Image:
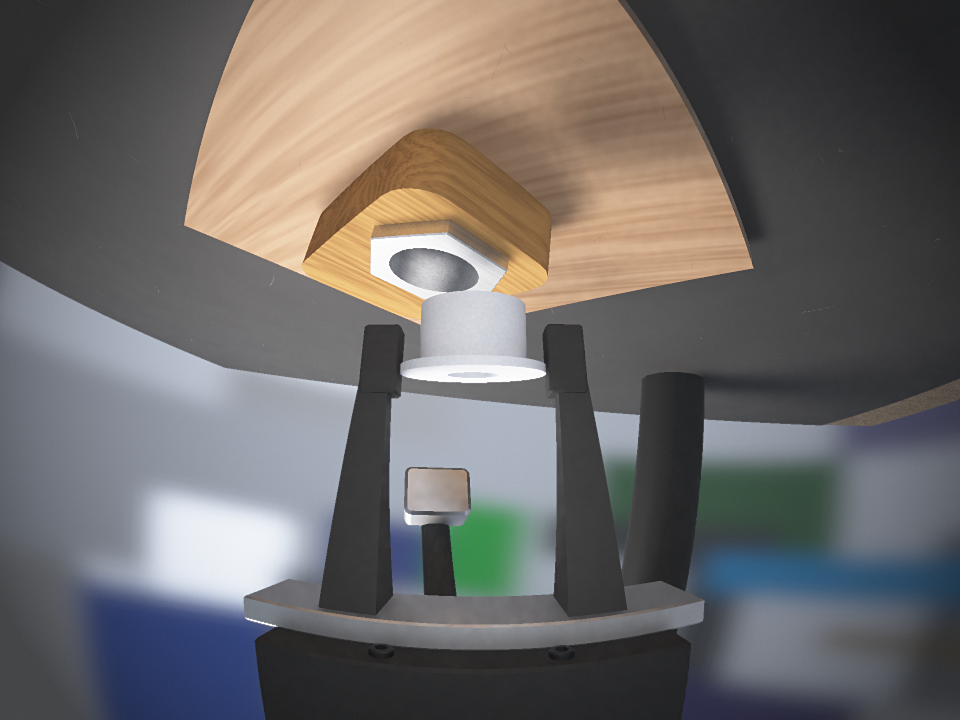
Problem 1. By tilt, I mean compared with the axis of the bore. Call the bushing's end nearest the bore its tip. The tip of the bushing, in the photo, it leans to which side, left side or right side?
left
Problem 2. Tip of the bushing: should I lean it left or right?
Right.
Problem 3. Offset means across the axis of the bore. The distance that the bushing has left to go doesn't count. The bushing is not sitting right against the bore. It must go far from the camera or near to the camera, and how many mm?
Far from the camera, by 15.5 mm.
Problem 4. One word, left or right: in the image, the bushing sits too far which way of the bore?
right
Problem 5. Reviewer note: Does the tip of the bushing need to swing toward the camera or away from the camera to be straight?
The tip needs to swing 5° away from the camera.
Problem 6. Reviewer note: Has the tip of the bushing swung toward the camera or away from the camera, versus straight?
The tip has swung 5° toward the camera.
